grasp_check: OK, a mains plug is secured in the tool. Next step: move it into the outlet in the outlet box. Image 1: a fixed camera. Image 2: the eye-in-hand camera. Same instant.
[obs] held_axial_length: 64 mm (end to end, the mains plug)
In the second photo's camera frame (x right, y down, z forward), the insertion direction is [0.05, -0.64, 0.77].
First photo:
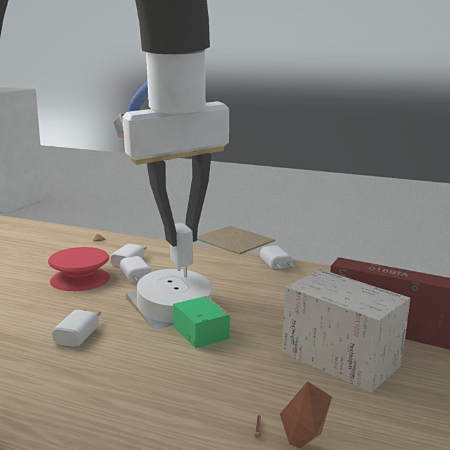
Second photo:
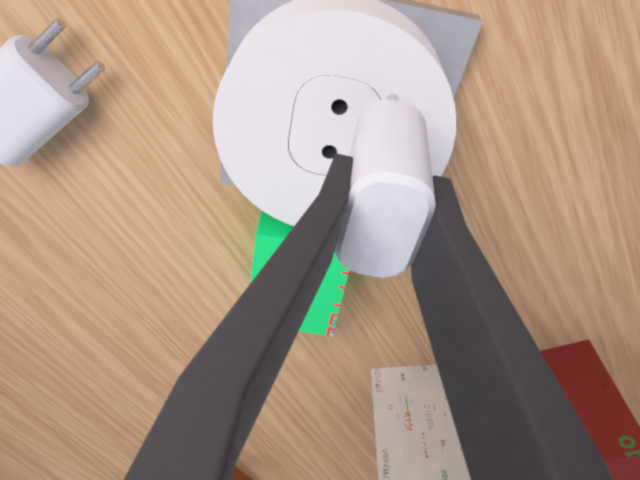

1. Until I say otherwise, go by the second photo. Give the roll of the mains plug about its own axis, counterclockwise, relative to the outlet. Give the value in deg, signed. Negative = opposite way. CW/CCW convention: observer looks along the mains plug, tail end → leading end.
0
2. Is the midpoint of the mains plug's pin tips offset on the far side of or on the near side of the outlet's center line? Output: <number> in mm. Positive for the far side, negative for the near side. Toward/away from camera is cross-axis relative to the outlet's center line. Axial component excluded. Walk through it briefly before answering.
The second photo: leading end at (385, 123), outlet at (334, 130)
The first photo: leading end at (182, 273), outlet at (173, 284)
Let g be the gap along the axis, d the offset away from the second photo's camera, and s the offset to the right in the second photo
s ≈ 18.8 mm
In the second photo it looks -3.2 mm out along the axis: 0.46 g + 0.89 d - 0.1 s = -3.2
In the first photo it looks 14.1 mm out along the axis: 0.87 g - 0.37 d + 0.32 s = 14.1
Solving: g = 7.1 mm, d = -5.2 mm
Answer: -5.2
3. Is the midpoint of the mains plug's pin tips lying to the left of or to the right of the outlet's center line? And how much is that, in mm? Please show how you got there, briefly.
Leading end at (385, 123), outlet at (334, 130)
Gap along the axis ≈ 7.1 mm
Pushed straight in, it lands at (384, 115)
Its miss has a component of 50.6 px right
Scale that way ≈ 2.69 px/mm
Offset = 50.6 / 2.69 = 18.8 mm
Answer: Right, 18.8 mm
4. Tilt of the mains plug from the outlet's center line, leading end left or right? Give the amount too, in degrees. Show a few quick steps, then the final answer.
Leading end at (385, 123)
50 mm back along its center line: (383, 202)
If it were straight, that would be at (395, 205)
The difference has a component of 11.9 px left
At about 3.62 px/mm, that's 11.9 / 3.62 = 3.3 mm
Its tail end leans asin(3.3 / 50) = 4° that way, so its leading end points right
Answer: Right, 4°
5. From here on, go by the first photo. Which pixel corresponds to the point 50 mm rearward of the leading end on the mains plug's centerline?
(181, 238)
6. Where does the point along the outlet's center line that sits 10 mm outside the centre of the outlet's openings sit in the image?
(173, 277)
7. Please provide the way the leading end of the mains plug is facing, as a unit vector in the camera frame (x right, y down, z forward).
[0.00, 0.91, 0.42]
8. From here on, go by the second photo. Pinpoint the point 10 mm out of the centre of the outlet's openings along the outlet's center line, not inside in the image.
(333, 143)
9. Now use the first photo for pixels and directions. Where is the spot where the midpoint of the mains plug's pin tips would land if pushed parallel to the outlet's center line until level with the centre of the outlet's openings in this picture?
(182, 278)
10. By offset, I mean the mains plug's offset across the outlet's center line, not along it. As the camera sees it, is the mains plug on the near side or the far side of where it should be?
the far side
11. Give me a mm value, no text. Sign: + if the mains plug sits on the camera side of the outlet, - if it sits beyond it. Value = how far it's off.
-16.3
